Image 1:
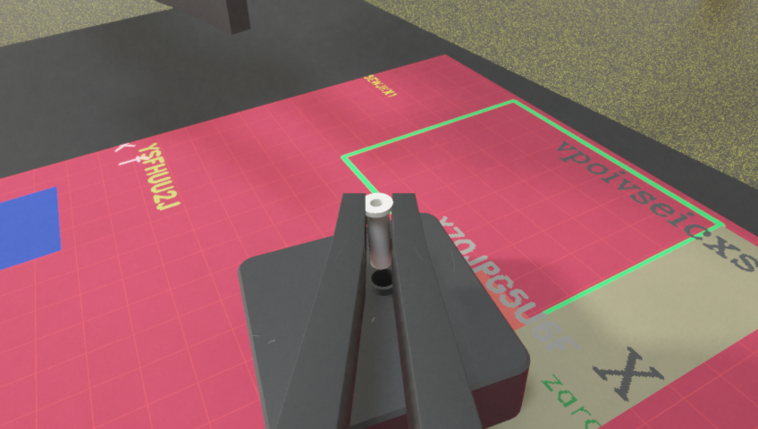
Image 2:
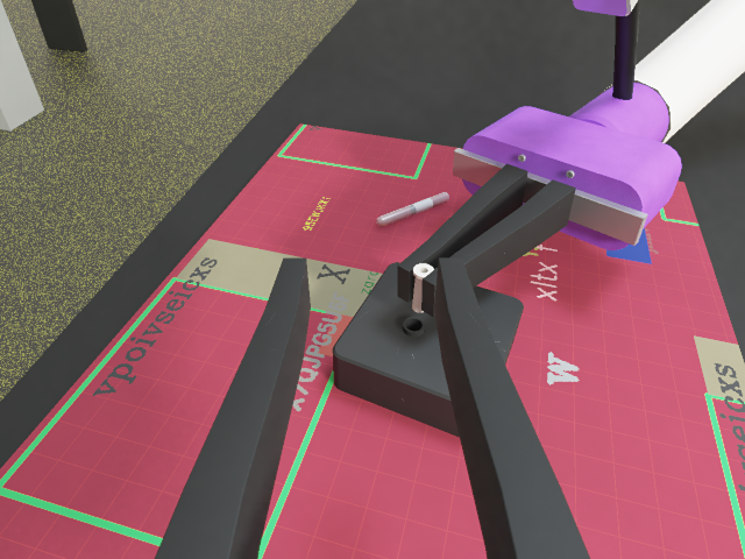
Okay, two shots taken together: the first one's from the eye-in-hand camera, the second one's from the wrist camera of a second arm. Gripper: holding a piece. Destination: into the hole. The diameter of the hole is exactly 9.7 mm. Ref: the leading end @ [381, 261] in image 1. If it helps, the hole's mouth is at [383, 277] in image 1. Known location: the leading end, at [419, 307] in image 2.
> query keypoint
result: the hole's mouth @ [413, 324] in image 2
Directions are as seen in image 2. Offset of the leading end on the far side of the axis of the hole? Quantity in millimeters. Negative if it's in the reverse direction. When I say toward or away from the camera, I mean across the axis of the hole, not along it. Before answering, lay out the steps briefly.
Image 2: leading end at [419, 307], hole at [413, 324]
Image 1: leading end at [381, 261], hole at [383, 277]
Let g be the gap along the axis, d the offset away from image 2's camera, and s the offset to the right in image 2
s ≈ 1.9 mm
In image 2 it looks 9.7 mm out along the axis: 0.7 g + 0.72 d = 9.7
In image 1 it looks 5.9 mm out along the axis: 0.7 g - 0.61 d - 0.38 s = 5.9
Solving: g = 11.5 mm, d = 2.3 mm
Answer: 2.3
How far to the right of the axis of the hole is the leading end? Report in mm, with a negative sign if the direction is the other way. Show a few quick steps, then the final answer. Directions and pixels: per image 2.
Leading end at [419, 307], hole at [413, 324]
Gap along the axis ≈ 11.5 mm
Pushed straight in, it lands at [417, 322]
Its miss has a component of 3.4 px to the right
Scale that way ≈ 1.77 px/mm
Offset = 3.4 / 1.77 = 1.9 mm
Answer: 1.9
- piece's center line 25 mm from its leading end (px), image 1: [377, 208]
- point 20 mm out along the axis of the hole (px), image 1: [380, 238]
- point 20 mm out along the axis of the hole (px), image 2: [416, 299]
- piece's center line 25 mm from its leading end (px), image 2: [423, 273]
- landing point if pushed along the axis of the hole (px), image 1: [383, 283]
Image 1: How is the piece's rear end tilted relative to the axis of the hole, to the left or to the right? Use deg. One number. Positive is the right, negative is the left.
0
